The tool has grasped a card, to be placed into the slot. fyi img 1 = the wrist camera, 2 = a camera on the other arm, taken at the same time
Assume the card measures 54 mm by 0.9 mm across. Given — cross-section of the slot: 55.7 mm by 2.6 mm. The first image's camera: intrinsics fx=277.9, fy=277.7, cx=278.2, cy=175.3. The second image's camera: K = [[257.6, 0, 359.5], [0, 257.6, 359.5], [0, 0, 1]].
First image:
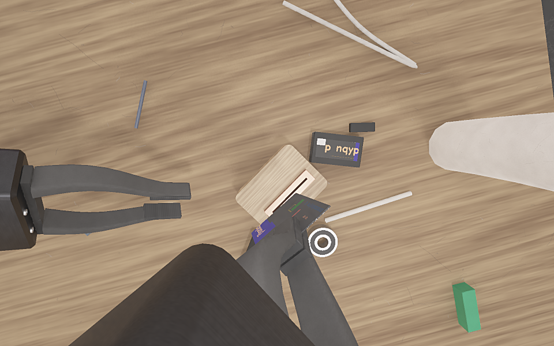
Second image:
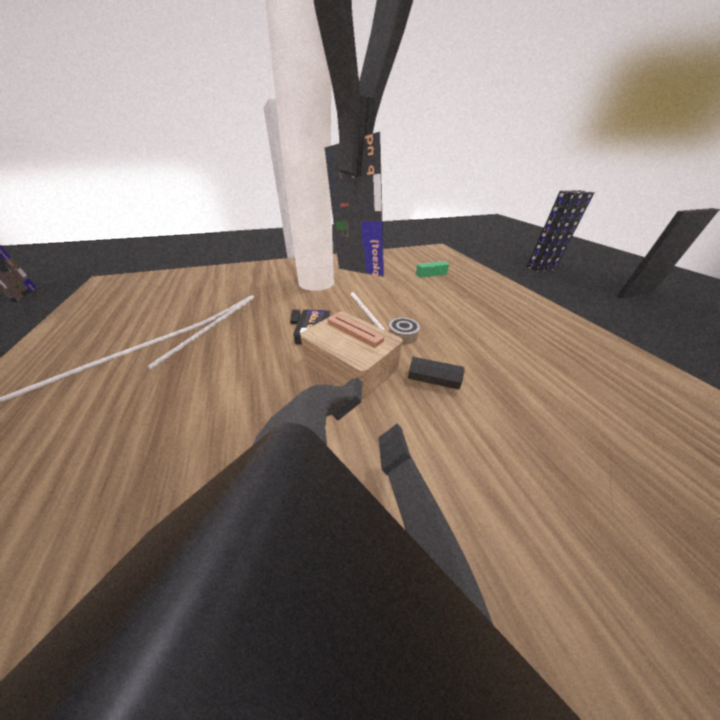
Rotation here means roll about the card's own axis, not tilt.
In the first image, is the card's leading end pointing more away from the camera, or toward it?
away
